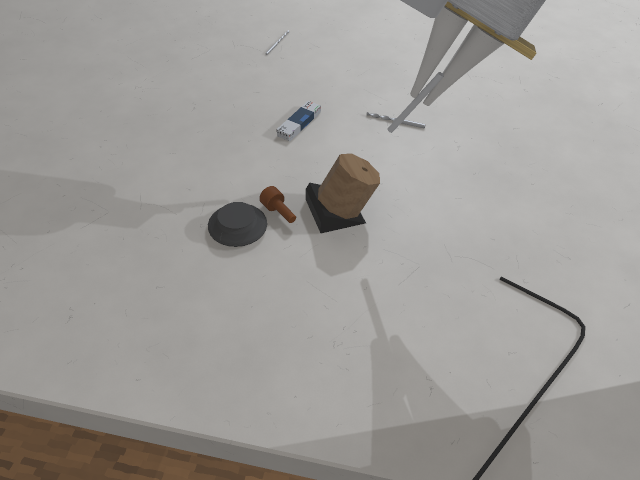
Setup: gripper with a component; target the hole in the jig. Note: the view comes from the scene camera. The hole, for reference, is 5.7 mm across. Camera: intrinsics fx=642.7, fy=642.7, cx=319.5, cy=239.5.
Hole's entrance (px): (364, 169)
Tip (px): (389, 130)
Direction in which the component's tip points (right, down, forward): [-0.49, 0.50, 0.71]
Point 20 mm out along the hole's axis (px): (377, 150)
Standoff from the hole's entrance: 40.2 mm
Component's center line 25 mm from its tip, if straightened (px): (406, 105)
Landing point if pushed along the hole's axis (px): (365, 168)
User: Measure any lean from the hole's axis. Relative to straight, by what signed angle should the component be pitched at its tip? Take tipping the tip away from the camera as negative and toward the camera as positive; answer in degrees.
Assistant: +13°
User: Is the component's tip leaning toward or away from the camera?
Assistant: It's leaning away from the camera.
